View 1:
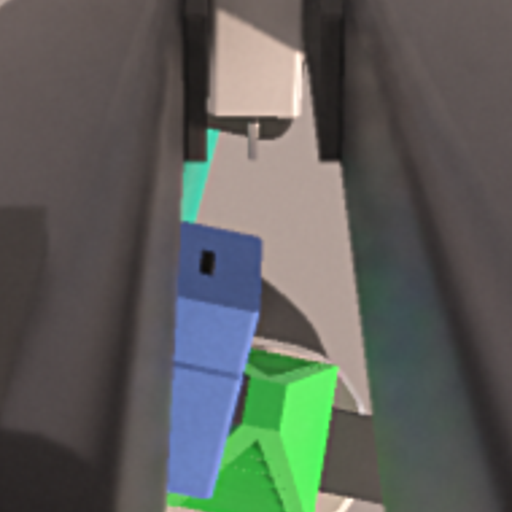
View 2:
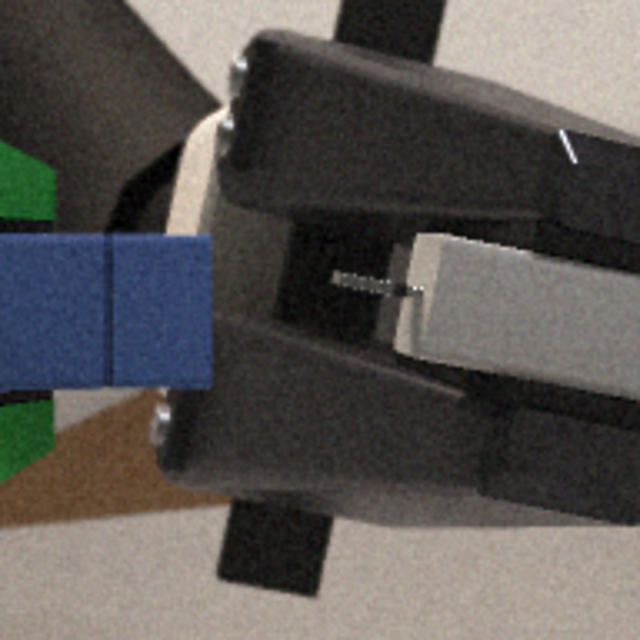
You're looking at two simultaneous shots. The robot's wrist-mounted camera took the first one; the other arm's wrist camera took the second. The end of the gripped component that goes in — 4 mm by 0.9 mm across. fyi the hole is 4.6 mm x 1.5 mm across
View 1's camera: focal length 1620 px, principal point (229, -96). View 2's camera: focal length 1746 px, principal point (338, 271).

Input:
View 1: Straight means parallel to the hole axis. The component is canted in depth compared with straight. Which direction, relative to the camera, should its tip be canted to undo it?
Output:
Away from the camera
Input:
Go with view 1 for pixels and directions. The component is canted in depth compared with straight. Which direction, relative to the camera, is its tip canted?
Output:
Toward the camera
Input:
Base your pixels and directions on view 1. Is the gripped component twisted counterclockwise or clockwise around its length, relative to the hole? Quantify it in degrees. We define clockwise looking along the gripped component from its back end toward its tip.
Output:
Unclear from this view: probably between 5° clockwise and 26° counterclockwise. I'd look again from closer, or from another side.
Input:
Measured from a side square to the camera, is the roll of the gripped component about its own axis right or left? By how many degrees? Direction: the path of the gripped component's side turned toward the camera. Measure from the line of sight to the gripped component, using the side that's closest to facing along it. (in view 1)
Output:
Unclear from this view: probably between 4° left and 26° right. I'd look again from closer, or from another side.
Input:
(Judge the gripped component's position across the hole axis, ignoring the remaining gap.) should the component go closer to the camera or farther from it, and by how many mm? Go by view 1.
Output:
closer to the camera, 7.9 mm
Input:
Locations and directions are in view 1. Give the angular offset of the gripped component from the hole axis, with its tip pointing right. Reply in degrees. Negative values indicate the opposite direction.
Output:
11
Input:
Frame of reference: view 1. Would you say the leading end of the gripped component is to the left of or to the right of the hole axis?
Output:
right
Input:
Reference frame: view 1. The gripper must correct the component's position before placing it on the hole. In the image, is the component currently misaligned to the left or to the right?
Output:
To the right
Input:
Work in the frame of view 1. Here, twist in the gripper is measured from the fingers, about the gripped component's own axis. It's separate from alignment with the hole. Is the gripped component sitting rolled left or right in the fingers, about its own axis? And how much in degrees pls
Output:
Can't tell exactly from this view: somewhere between 8° left and 22° right. A closer look or another angle would help.
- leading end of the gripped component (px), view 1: (252, 153)
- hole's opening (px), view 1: (207, 262)
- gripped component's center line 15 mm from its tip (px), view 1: (256, 19)
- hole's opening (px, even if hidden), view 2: (196, 309)
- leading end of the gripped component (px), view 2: (336, 278)
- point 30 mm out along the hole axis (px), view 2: (553, 307)
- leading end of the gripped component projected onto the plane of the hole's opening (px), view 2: (213, 278)
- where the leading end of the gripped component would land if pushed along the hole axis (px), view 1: (233, 229)
